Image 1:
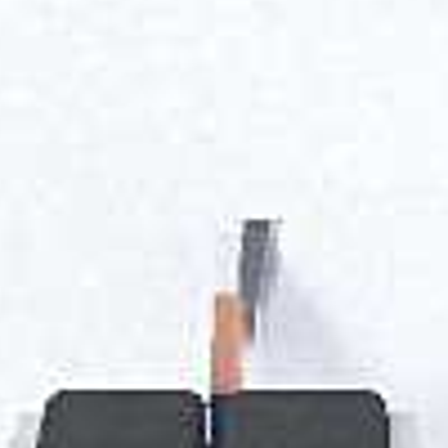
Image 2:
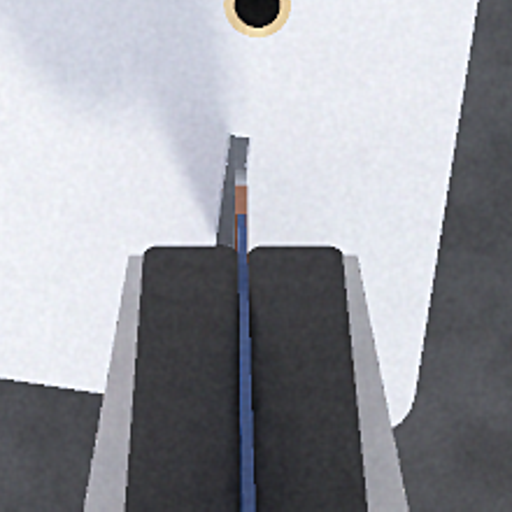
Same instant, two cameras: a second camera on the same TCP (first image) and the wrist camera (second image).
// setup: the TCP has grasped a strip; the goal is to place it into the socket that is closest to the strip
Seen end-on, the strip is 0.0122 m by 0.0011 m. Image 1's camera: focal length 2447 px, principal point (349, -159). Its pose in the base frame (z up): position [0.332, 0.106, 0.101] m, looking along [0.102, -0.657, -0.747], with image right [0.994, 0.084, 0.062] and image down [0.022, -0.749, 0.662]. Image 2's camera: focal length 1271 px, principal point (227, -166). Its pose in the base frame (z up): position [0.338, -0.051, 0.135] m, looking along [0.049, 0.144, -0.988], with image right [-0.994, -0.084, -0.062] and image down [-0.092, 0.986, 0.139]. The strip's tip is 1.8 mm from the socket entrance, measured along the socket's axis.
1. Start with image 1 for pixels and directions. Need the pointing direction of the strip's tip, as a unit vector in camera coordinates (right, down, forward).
[0.00, -0.66, 0.75]
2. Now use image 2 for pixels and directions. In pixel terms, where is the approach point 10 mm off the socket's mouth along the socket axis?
(224, 249)
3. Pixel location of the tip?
(240, 229)
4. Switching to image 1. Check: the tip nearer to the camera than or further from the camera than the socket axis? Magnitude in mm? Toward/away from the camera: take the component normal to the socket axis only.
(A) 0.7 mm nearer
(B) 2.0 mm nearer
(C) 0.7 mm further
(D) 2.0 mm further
B
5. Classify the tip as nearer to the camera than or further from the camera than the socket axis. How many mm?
2.0 mm nearer
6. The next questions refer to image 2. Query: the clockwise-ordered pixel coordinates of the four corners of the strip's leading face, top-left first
(234, 167), (246, 167), (246, 289), (234, 289)
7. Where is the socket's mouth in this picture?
(231, 201)
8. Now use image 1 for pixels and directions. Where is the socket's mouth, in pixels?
(251, 301)
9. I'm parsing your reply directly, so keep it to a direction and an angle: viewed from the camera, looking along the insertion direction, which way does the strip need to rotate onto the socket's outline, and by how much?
clockwise 7°
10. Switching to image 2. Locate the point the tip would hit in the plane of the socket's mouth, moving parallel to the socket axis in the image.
(241, 221)
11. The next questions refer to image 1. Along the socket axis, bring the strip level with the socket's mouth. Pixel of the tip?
(231, 278)
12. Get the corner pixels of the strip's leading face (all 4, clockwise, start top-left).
(217, 230), (239, 230), (246, 376), (225, 376)
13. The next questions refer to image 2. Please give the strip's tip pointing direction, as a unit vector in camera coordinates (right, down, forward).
[0.00, -0.14, 0.99]
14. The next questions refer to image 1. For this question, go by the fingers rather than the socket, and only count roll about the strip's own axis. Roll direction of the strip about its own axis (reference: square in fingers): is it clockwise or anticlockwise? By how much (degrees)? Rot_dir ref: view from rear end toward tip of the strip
0 degrees
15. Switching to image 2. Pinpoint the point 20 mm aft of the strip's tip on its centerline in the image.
(242, 342)
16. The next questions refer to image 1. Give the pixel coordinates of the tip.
(232, 306)
